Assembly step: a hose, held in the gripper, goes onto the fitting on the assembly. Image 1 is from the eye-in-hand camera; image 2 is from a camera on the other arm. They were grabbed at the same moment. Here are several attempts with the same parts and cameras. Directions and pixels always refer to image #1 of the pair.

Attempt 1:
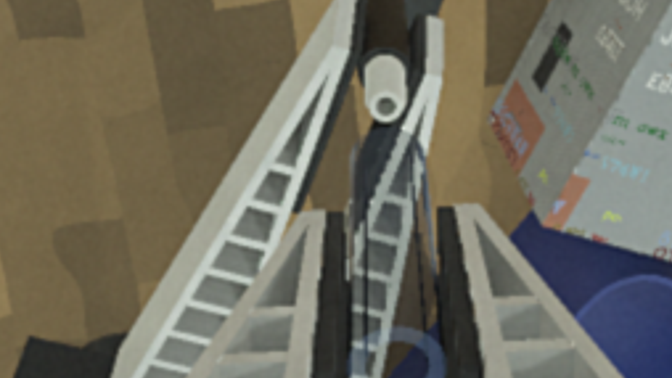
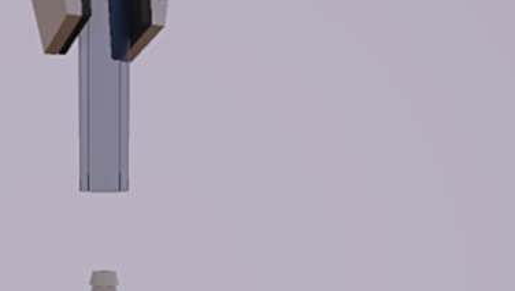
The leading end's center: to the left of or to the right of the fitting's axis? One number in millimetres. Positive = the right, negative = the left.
0.0

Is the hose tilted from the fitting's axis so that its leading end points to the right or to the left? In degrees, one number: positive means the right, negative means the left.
0

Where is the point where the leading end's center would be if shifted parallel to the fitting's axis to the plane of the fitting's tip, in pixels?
(385, 106)

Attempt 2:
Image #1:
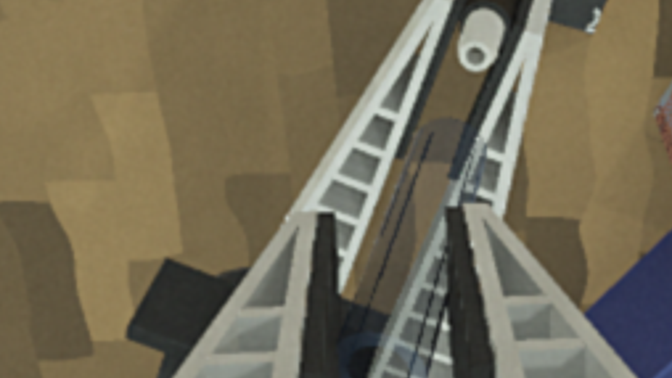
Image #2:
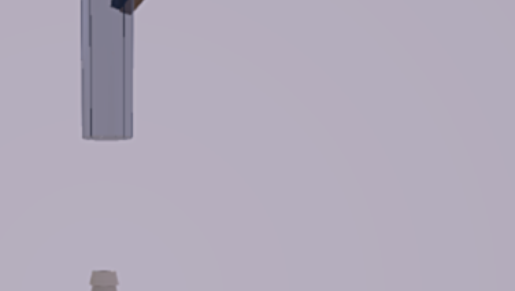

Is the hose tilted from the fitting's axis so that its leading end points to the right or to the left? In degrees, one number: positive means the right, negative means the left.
0

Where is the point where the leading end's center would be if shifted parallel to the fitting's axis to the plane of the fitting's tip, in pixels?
(474, 69)

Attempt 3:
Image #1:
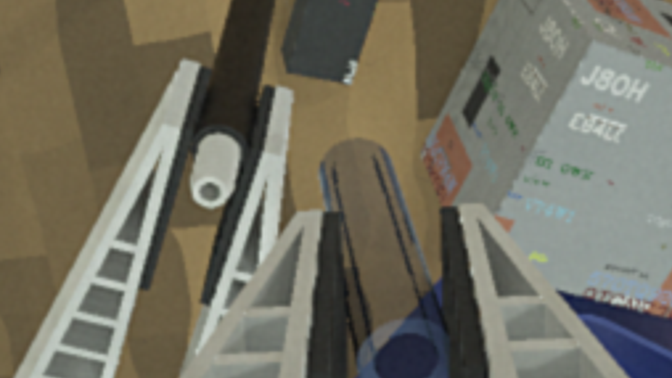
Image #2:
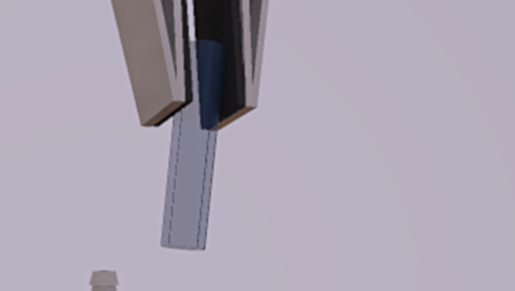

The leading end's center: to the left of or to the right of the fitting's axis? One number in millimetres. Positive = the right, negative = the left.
20.5

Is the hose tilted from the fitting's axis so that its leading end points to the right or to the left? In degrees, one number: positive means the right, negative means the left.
-6

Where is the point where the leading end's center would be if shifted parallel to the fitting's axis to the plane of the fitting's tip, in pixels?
(355, 156)

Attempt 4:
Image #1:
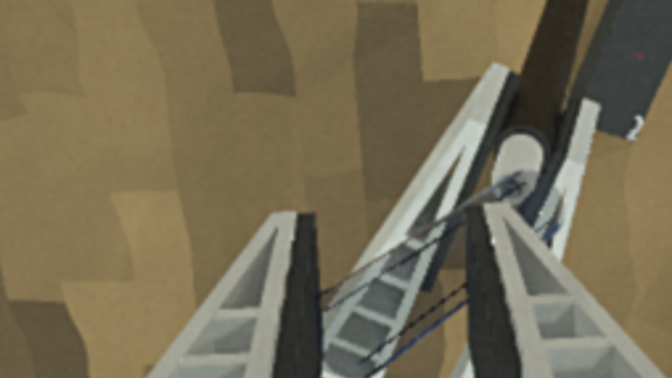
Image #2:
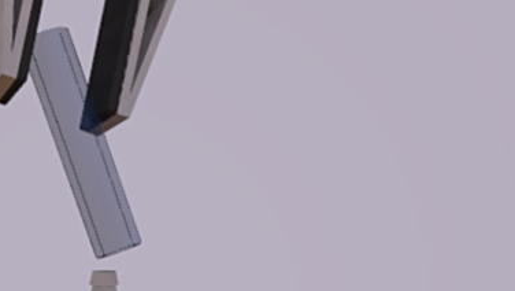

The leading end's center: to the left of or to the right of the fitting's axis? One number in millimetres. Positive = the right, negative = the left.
3.4

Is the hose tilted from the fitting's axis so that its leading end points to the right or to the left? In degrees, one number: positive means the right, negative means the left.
20

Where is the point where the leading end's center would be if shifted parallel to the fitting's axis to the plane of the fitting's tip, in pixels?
(534, 192)
